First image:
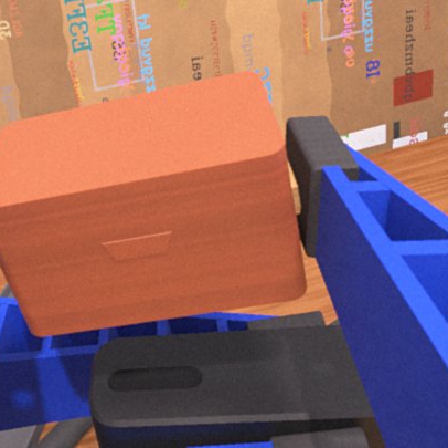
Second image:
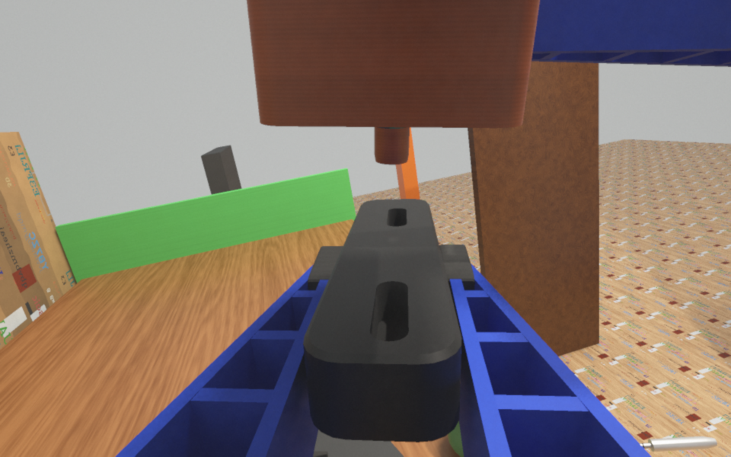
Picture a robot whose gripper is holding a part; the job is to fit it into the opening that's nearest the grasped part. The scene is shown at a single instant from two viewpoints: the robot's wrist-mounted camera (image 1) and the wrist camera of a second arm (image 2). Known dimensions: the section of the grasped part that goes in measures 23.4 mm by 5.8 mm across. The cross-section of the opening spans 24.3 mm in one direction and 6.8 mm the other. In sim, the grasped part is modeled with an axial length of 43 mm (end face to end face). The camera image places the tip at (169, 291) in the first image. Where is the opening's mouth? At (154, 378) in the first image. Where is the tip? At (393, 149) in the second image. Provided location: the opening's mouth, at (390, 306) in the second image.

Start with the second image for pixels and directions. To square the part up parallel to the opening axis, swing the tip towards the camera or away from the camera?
towards
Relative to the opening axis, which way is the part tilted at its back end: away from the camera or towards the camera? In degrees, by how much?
7° towards
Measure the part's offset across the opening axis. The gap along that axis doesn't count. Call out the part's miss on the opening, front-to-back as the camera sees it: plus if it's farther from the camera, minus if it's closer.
+6.8 mm
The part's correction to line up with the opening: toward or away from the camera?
Toward
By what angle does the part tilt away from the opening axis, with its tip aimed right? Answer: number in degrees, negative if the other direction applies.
-2
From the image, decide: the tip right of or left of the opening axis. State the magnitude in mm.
1.2 mm right
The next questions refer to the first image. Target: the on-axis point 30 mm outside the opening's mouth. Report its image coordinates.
(139, 288)
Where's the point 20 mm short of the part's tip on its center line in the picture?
(149, 225)
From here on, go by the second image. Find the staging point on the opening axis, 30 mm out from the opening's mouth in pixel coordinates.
(386, 150)
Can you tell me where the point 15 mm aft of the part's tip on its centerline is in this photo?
(394, 64)
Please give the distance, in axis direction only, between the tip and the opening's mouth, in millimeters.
29.4
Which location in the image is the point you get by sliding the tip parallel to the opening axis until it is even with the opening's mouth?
(396, 291)
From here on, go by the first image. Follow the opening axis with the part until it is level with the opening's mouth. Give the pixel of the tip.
(181, 380)
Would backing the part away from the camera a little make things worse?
No
